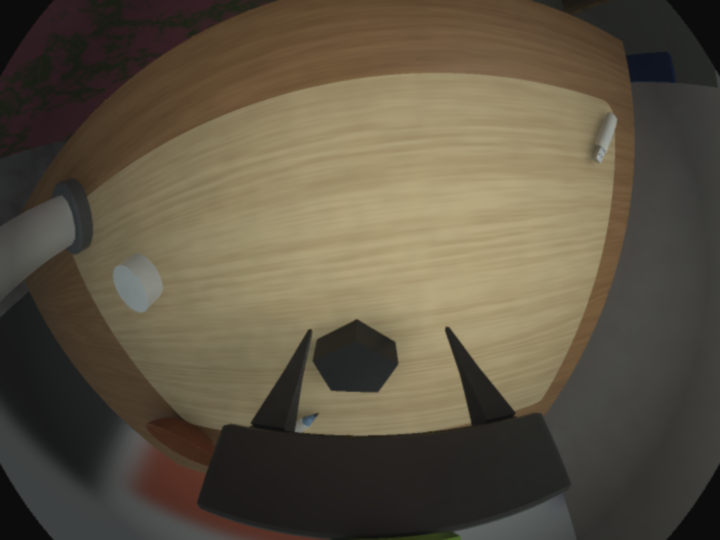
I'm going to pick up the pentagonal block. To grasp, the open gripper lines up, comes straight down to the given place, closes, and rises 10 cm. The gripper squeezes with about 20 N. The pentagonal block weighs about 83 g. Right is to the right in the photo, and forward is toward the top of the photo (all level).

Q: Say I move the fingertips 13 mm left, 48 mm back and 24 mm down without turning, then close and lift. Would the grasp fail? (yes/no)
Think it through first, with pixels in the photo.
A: Open fingertips: (308, 352) and (414, 351)
Their height above the table: 10 mm
Way in: clear.
The fingers overlap it by 17 mm from their tips.
Width at the pads: 69 mm
Once gripped, the pads press on it about 5° from head-on.
Weight: about 83 g
Center of mass: (355, 360), 7 mm horizontally from the middle of where it's gripped
The pads can hold that.
Answer: no
